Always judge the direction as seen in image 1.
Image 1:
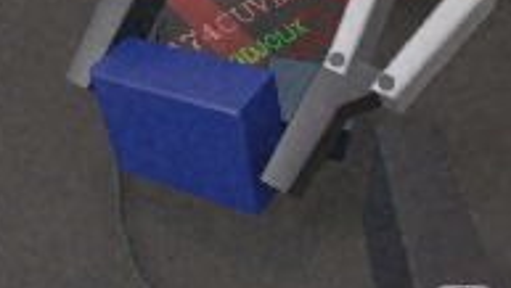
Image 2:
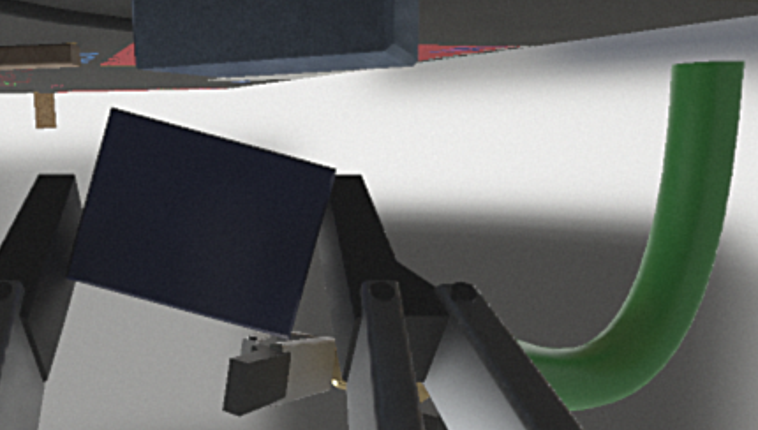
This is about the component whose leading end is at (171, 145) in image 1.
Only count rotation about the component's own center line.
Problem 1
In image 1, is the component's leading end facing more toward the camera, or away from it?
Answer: toward

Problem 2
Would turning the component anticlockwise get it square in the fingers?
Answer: no

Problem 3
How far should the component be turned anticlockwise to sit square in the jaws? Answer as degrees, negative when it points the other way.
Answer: -15
